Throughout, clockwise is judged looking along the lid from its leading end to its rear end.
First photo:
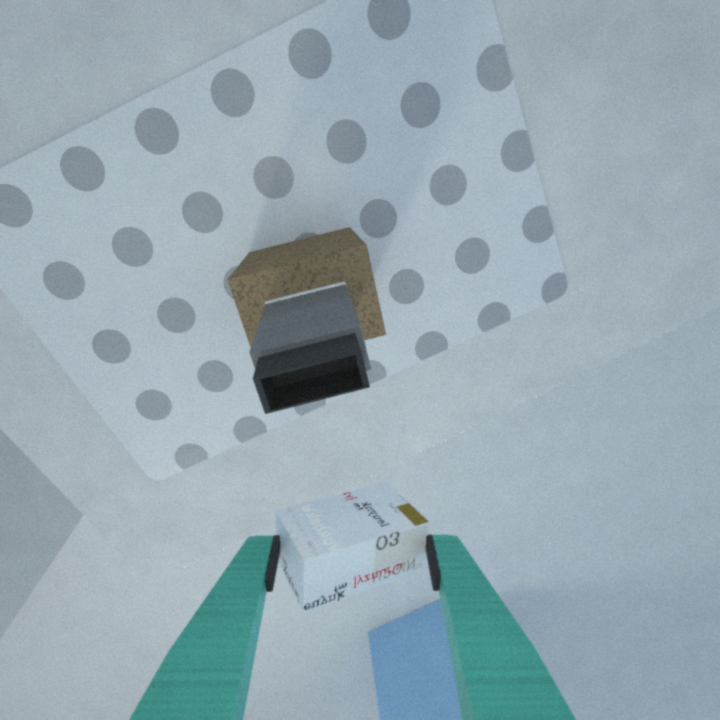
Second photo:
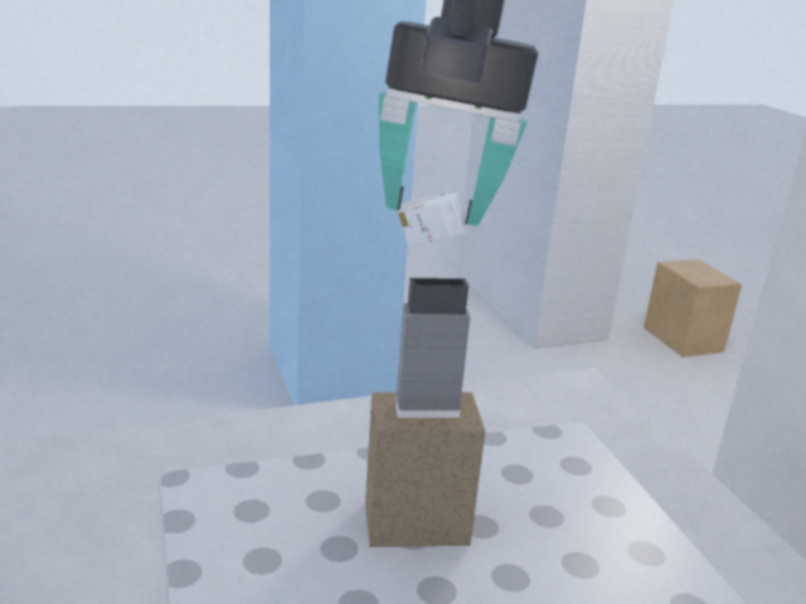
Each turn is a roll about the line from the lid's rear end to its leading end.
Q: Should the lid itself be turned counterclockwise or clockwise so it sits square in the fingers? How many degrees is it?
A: clockwise, 2°
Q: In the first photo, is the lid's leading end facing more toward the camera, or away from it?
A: away
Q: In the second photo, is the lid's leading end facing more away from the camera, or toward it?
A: away
